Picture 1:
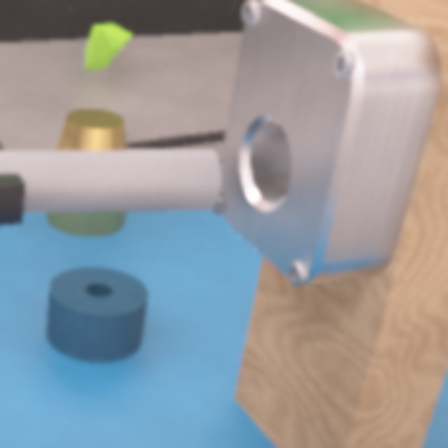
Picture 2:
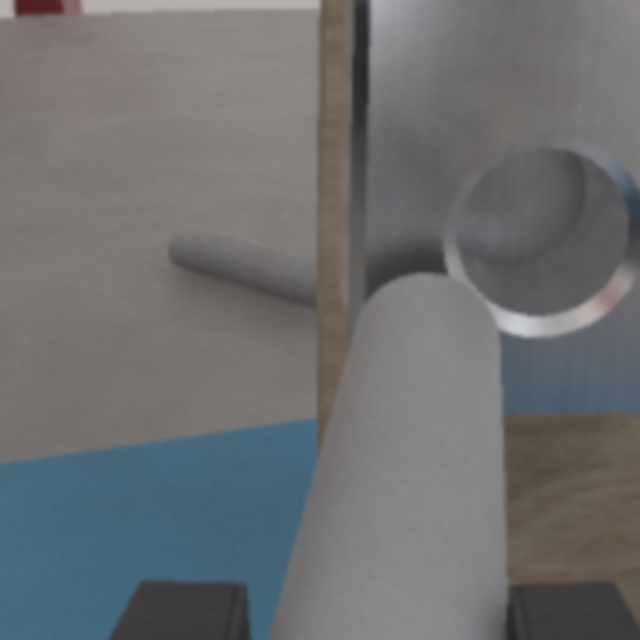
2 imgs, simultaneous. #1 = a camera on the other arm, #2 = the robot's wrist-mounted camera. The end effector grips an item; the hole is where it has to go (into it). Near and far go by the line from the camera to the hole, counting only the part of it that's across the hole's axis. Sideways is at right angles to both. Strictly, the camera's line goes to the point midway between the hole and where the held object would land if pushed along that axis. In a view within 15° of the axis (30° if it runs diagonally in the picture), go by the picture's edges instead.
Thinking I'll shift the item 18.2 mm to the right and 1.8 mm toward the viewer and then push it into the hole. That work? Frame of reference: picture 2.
Not yet. Swing the item's back end 8.8 degrees to the right and 4.8 degrees away from the viewer, pivoting on its tip. Then make that move, and slide it straight in.
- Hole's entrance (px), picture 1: (264, 163)
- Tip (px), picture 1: (210, 179)
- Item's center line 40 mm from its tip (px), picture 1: (68, 181)
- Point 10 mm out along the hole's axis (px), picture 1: (231, 166)
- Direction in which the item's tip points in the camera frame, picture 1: [0.99, -0.04, 0.15]
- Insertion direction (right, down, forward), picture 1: [0.95, -0.13, 0.30]
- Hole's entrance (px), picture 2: (548, 239)
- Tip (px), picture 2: (427, 342)
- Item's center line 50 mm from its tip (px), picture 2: (395, 603)
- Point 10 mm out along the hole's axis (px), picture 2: (568, 266)
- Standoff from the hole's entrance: 6.4 mm
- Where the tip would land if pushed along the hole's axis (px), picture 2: (420, 321)
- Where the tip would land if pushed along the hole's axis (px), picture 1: (231, 177)
